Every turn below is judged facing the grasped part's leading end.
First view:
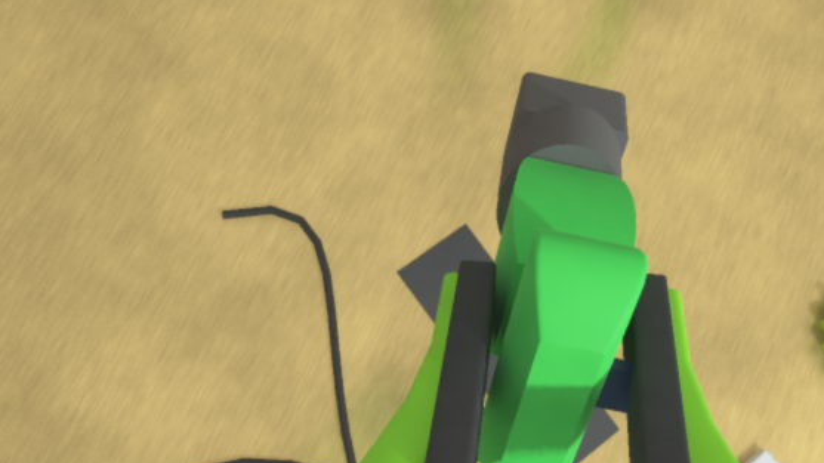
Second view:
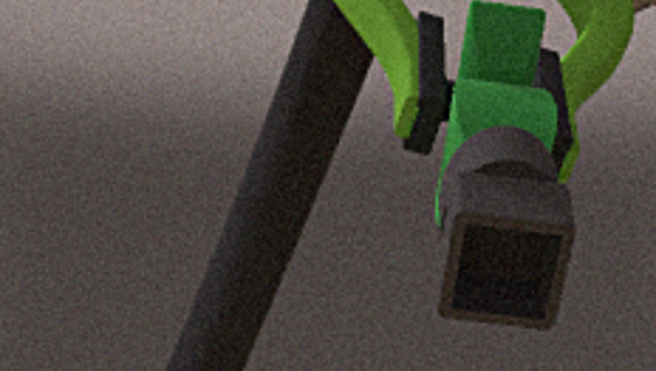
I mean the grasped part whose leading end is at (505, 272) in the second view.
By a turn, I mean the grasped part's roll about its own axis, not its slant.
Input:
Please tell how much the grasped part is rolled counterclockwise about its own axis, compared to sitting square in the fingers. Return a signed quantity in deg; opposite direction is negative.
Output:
10

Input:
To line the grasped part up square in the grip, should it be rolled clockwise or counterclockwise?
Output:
clockwise
